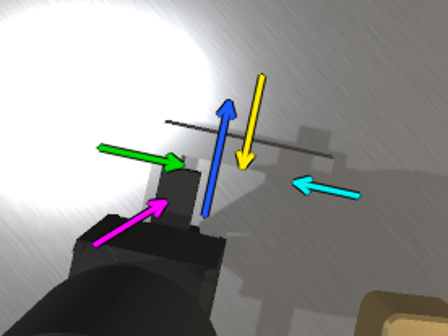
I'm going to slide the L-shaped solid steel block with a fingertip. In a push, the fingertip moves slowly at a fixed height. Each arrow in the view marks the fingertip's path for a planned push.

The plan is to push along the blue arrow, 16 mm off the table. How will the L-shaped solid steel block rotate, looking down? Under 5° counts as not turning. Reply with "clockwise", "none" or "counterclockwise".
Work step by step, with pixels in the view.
The push goes from (204, 215) to (229, 102).
In the view, it goes mostly up.
The center of mass is at (214, 169).
The push's line passes through the center of mass.
Pushing up, through the center of mass, slides it with almost no turn.
Answer: none
